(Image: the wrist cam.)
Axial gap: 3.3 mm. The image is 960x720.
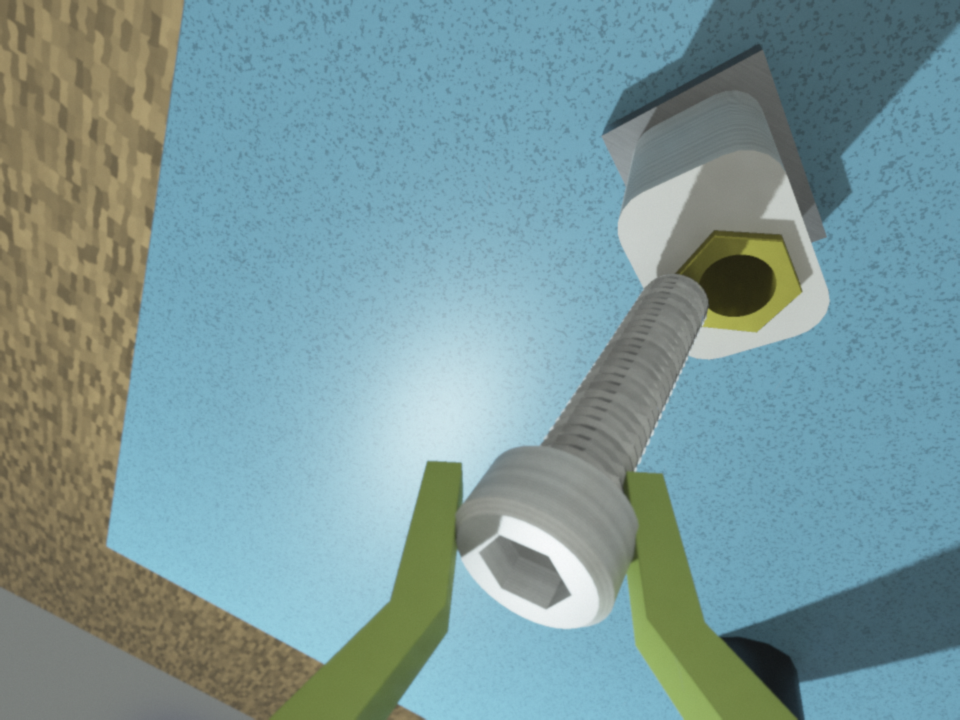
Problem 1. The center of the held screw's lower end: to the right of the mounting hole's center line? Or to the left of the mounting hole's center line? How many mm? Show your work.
Tip at (674, 302), mounting hole at (736, 286)
Gap along the axis ≈ 3.3 mm
Pushed straight in, it lands at (674, 297)
Its miss has a component of 62.2 px left
Scale that way ≈ 3.64 px/mm
Offset = 62.2 / 3.64 = 17.1 mm
So: Left, 17.1 mm
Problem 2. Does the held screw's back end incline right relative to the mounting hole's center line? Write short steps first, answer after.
Tip at (674, 302)
50 mm back along its center line: (621, 398)
If it were straight, that would be at (671, 414)
The difference has a component of 48.6 px left
At about 4.41 px/mm, that's 48.6 / 4.41 = 11.0 mm
Its back end leans asin(11.0 / 50) = 13° that way, so its tip points right
So: No
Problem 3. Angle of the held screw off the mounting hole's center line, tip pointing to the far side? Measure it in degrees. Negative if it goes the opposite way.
5
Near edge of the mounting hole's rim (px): (736, 254)
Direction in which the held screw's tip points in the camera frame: [0.49, -0.52, 0.70]
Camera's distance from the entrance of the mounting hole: 18.5 cm
